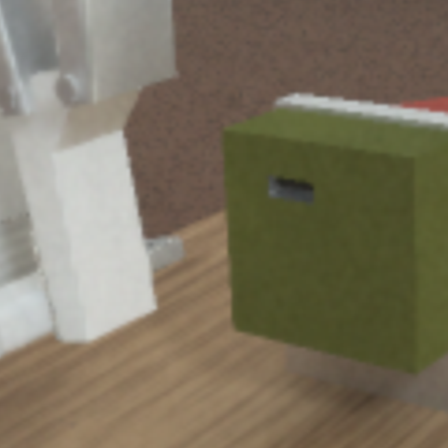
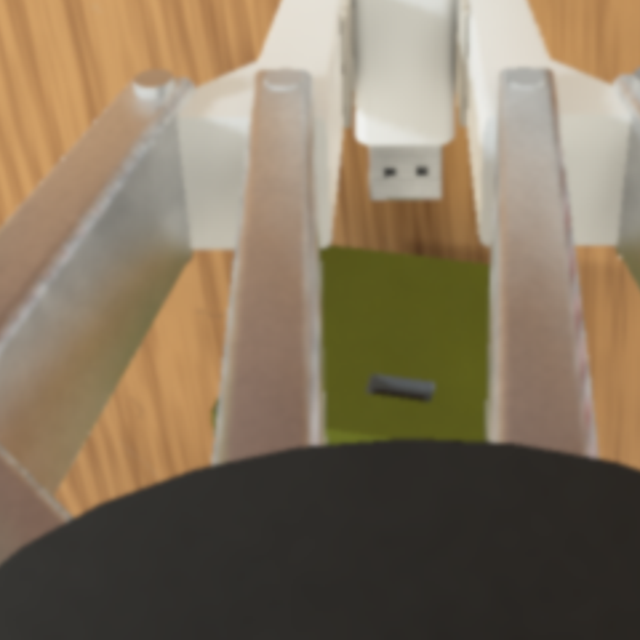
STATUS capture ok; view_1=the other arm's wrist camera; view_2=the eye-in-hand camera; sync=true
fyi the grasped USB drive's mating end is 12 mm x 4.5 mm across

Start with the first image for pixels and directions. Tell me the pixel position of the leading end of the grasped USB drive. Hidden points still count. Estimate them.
[162, 248]

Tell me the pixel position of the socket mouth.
[290, 189]

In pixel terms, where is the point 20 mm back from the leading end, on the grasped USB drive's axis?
[95, 278]

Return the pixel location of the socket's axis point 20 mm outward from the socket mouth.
[236, 213]

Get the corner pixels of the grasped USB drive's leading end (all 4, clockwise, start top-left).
[138, 238], [181, 236], [186, 257], [143, 259]

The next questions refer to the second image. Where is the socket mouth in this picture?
[400, 387]

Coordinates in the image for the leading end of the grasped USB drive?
[405, 192]

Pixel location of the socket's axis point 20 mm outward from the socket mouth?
[400, 304]

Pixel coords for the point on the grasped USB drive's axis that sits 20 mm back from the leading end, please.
[405, 89]

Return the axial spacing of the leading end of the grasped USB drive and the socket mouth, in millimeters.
43.7

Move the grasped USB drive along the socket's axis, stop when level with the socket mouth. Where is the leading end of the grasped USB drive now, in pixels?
[406, 385]

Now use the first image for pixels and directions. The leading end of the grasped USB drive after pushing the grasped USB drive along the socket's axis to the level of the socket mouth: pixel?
[287, 192]

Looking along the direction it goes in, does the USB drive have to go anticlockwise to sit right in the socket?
No

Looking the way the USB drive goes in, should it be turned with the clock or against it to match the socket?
With it
